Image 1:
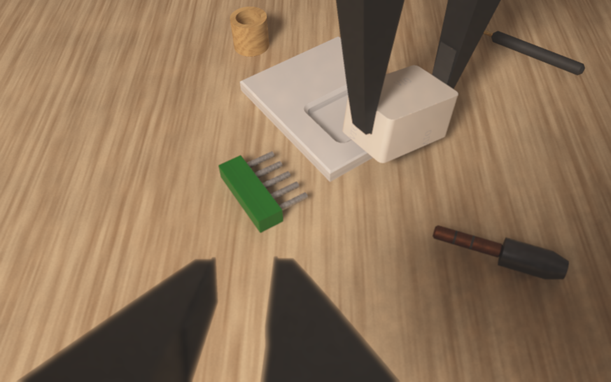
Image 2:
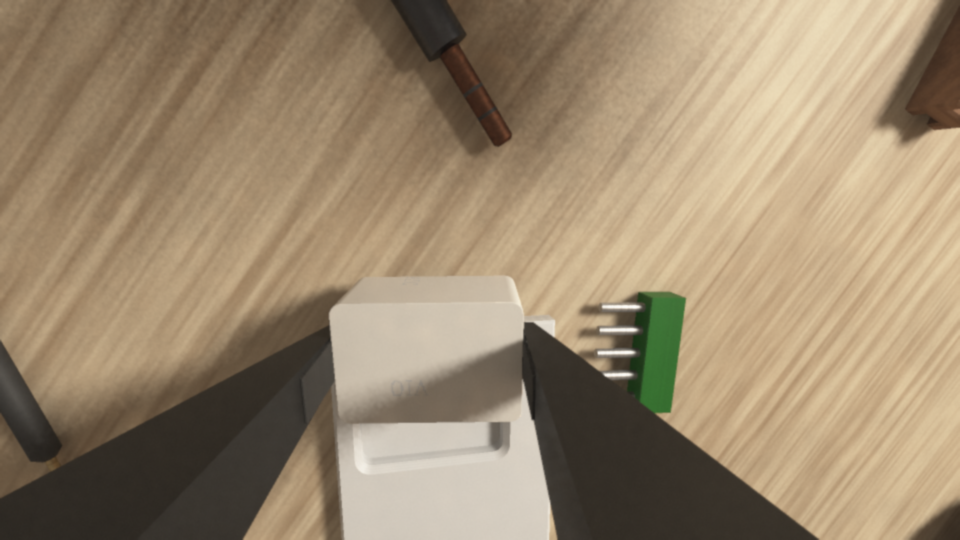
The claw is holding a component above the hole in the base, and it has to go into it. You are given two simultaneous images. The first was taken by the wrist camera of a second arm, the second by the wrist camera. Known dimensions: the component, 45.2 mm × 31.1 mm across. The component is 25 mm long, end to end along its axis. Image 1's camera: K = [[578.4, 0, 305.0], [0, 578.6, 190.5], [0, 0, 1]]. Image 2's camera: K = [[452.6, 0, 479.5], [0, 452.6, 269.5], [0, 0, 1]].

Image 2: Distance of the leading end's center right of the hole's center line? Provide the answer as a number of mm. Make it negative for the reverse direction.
6.5
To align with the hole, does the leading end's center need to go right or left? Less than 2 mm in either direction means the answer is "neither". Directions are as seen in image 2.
Left
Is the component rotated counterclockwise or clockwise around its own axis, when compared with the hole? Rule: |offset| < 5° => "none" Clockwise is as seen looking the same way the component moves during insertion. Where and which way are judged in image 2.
none
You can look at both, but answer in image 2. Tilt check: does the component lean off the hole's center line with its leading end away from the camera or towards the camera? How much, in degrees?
Towards, 2°
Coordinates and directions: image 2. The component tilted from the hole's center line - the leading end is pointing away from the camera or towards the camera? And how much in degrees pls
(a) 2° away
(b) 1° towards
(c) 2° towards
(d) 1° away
c
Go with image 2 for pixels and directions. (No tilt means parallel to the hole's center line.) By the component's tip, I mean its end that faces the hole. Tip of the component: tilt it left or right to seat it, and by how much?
Left by 10°
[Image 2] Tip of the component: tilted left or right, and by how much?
Right by 10°
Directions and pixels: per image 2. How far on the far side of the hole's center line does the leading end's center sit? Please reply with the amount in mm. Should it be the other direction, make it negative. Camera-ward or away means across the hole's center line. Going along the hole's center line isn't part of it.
-30.3
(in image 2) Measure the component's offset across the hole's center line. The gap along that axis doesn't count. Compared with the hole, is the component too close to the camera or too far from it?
Too close
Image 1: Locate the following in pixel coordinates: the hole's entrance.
(357, 106)
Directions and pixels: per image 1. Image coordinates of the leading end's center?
(394, 132)
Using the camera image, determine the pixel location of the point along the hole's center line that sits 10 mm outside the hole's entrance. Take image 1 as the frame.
(357, 92)
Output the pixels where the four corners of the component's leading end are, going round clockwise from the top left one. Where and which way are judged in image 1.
(340, 129), (405, 105), (447, 135), (381, 164)
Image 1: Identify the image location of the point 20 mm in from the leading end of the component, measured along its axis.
(402, 99)
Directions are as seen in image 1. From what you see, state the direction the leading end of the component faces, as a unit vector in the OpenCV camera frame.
[-0.08, 0.74, 0.67]
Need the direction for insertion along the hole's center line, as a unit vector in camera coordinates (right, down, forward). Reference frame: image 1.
[0.03, 0.63, 0.77]
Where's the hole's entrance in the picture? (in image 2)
(433, 416)
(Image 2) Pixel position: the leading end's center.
(436, 327)
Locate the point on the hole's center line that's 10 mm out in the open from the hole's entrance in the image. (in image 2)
(436, 433)
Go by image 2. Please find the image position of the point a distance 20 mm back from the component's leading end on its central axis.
(430, 356)
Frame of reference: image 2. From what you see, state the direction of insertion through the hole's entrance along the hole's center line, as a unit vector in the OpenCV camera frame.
[-0.18, -0.18, 0.97]
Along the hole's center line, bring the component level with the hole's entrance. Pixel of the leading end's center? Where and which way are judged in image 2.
(435, 322)
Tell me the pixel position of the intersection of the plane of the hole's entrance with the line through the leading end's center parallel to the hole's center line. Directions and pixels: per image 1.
(393, 140)
